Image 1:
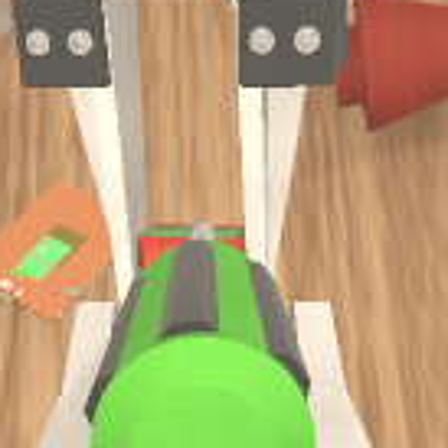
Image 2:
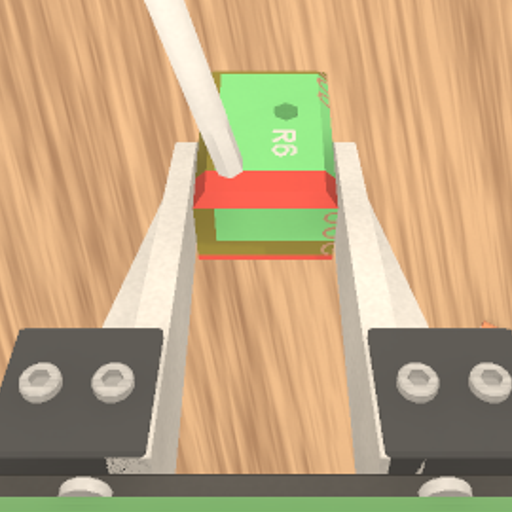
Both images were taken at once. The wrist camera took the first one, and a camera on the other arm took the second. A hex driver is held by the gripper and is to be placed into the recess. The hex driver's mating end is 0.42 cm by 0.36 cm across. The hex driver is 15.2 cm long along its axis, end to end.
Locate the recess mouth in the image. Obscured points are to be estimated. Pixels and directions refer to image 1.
[175, 338]

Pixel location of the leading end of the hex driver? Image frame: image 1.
[203, 231]

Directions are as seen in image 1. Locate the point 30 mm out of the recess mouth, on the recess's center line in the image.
[137, 380]

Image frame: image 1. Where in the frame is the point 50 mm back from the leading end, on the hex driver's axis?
[203, 268]

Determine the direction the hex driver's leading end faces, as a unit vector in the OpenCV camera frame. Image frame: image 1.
[0.01, -0.26, 0.97]

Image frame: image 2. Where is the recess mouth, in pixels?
[286, 111]

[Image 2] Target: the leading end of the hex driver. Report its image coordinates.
[231, 168]

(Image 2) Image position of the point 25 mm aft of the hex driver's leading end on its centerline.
[179, 38]

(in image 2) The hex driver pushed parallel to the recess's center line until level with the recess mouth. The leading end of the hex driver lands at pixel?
[233, 217]

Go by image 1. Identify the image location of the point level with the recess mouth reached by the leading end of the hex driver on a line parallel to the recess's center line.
[215, 221]

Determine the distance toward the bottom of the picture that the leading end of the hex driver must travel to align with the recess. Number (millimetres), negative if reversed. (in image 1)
25

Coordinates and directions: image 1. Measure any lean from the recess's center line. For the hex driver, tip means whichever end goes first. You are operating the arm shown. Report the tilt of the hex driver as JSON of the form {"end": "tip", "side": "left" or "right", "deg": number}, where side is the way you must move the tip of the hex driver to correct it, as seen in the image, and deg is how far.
{"end": "tip", "side": "right", "deg": 12.0}

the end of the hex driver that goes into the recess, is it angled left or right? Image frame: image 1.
left

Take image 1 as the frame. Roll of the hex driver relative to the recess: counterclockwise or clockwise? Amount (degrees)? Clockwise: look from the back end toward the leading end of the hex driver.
Unclear from this view: probably between 6.0 degrees clockwise and 22.0 degrees counterclockwise. A closer look or another angle would help.

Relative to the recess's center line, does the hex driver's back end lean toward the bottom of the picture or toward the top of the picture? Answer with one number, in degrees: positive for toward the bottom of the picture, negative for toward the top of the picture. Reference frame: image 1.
-4.0

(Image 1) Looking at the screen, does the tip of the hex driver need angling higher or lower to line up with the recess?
Higher

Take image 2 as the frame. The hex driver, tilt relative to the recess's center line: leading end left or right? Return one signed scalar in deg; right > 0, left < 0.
12.1

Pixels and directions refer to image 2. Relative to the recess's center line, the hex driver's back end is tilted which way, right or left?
left
